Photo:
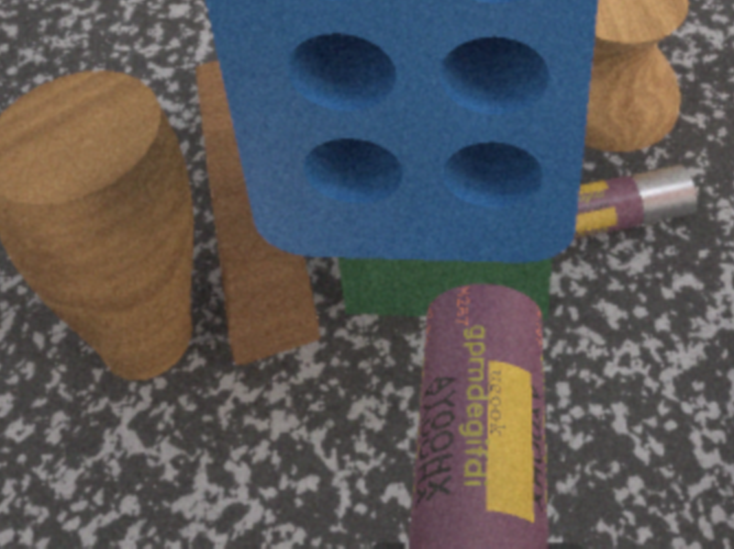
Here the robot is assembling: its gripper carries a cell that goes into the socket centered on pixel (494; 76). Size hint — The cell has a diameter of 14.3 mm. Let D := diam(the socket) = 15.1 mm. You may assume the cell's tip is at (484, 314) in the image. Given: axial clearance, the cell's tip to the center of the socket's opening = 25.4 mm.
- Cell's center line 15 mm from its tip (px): (481, 441)
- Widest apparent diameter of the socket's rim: 109 px
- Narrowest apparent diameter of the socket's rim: 77 px
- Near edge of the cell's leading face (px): (485, 281)
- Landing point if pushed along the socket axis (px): (488, 151)
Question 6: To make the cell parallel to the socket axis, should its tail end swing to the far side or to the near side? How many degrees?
0 degrees
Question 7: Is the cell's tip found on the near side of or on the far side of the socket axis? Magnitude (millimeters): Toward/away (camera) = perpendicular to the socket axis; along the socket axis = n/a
16 mm to the far side
